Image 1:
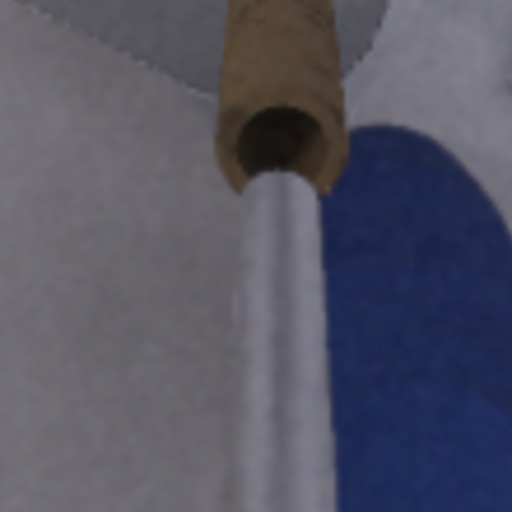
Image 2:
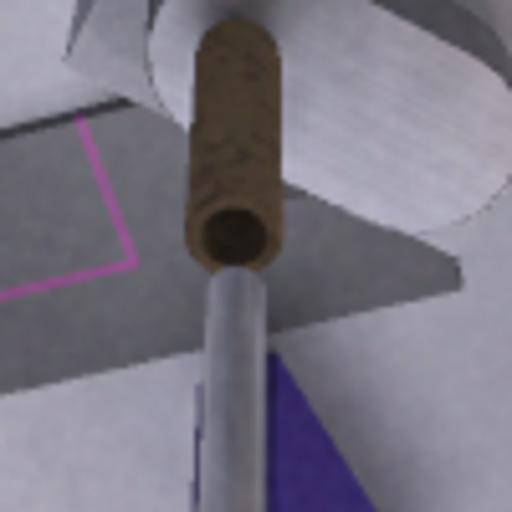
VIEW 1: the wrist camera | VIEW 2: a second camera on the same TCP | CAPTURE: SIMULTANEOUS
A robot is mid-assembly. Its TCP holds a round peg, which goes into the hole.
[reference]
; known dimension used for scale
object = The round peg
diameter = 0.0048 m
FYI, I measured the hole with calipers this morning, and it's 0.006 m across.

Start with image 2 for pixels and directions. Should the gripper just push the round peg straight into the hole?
Yes. It's lined up and straight, so slide it straight in.

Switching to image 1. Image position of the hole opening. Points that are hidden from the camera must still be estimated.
(282, 148)

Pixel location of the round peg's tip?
(278, 208)

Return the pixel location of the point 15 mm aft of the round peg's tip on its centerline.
(278, 346)

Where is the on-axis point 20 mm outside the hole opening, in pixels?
(283, 308)

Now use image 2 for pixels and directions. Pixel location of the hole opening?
(233, 237)

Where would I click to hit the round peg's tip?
(235, 291)

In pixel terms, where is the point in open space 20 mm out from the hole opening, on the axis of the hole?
(230, 372)

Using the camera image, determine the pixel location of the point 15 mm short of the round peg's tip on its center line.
(233, 398)

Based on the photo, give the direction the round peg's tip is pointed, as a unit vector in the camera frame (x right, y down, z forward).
[0.00, -0.67, 0.74]

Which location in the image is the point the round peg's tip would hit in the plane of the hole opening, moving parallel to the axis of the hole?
(236, 237)

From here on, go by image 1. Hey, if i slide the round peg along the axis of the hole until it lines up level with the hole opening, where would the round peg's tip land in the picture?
(278, 148)
